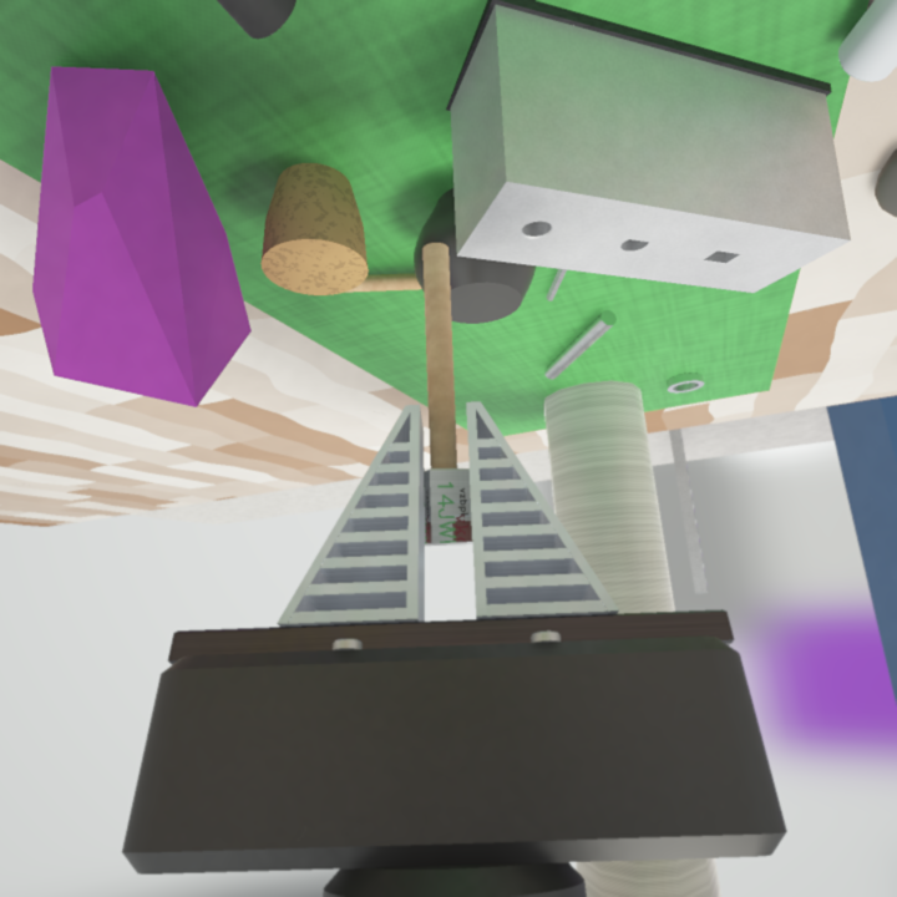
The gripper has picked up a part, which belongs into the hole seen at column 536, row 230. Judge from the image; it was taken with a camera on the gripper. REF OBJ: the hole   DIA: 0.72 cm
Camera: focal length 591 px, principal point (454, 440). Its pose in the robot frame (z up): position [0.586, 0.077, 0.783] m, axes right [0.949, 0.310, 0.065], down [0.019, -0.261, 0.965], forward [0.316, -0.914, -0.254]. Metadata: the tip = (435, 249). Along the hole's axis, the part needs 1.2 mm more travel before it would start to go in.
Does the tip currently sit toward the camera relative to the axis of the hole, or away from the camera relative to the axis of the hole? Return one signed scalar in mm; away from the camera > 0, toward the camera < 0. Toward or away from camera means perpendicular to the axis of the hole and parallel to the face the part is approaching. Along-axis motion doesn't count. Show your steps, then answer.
Tip at (435, 249), hole at (536, 230)
Gap along the axis ≈ 1.2 mm
Pushed straight in, it lands at (435, 244)
Its miss has a component of 6.7 px away from the camera
Scale that way ≈ 2.1 px/mm
Offset = 6.7 / 2.1 = 3.2 mm
Final answer: +3.2
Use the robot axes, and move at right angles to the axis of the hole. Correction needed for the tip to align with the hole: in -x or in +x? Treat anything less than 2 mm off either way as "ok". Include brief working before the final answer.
Move right ≈ 24.9 mm, along [0.92, 0.39, 0.03]
Move away from the camera ≈ -3.2 mm, along [0.39, -0.92, -0.07]
x: 24.9 × 0.92 + -3.2 × 0.39 = 21.7 mm
Final answer: +x
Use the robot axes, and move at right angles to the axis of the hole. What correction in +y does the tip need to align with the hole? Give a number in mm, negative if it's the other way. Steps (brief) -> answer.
Move right ≈ 24.9 mm, along [0.92, 0.39, 0.03]
Move away from the camera ≈ -3.2 mm, along [0.39, -0.92, -0.07]
y: 24.9 × 0.39 + -3.2 × -0.92 = 12.7 mm
Final answer: +12.7
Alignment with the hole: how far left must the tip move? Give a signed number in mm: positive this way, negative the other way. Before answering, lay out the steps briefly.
Tip at (435, 249), hole at (536, 230)
Gap along the axis ≈ 1.2 mm
Pushed straight in, it lands at (435, 244)
Its miss has a component of 101.9 px left
Scale that way ≈ 4.09 px/mm
Offset = 101.9 / 4.09 = 24.9 mm
Final answer: -24.9
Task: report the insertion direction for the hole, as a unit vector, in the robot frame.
[0.00, 0.08, -1.00]
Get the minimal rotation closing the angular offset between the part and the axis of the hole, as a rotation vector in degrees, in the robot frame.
[0, 0, 0]
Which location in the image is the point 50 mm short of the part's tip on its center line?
(443, 446)
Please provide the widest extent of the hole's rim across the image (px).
30 px
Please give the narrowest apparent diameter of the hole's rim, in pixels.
15 px
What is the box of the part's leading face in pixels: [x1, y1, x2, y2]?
[423, 242, 448, 255]
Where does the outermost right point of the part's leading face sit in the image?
(448, 248)
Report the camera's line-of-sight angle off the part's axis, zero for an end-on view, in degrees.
62°
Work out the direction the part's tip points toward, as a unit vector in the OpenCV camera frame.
[-0.04, -0.98, 0.18]
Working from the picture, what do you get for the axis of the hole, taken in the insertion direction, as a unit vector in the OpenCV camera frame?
[-0.04, -0.98, 0.18]
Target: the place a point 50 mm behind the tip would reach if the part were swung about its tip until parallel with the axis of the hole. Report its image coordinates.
(443, 446)
